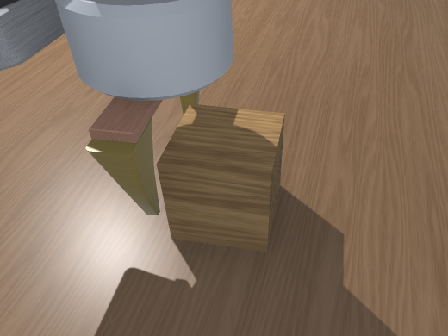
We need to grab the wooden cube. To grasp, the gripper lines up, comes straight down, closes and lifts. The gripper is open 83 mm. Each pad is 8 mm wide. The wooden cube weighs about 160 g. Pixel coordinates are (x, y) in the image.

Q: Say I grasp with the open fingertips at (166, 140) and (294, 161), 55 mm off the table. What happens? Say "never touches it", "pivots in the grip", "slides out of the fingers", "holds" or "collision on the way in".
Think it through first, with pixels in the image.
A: Way in: clear.
The fingers overlap it by 9 mm from their tips.
Width at the pads: 65 mm
Once gripped, the pads press on it head-on.
Weight: about 160 g
Center of mass: (227, 176), 2 mm horizontally from the middle of where it's gripped
The pads can hold that.
Answer: holds
